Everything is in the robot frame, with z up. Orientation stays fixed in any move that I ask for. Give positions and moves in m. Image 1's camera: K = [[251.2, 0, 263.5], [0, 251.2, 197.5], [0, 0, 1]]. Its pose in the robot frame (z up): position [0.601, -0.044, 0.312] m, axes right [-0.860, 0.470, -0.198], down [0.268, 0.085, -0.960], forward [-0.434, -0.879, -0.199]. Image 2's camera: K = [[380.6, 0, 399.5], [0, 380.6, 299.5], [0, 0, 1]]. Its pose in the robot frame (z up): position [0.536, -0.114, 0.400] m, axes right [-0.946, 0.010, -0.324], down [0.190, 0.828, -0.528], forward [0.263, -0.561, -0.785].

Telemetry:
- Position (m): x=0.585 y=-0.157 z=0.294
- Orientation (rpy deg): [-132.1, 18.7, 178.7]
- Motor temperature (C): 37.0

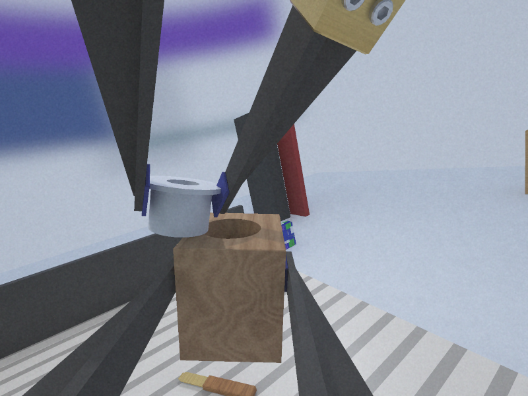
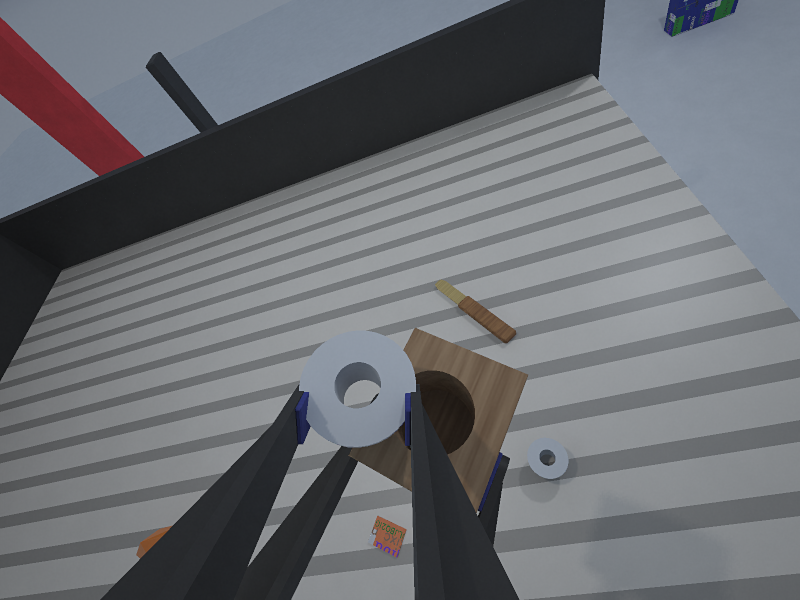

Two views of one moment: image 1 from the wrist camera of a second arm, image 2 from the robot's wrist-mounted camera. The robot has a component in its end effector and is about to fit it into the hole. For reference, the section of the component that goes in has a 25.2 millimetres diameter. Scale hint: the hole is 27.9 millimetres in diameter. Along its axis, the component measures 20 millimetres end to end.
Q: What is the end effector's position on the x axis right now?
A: 0.585
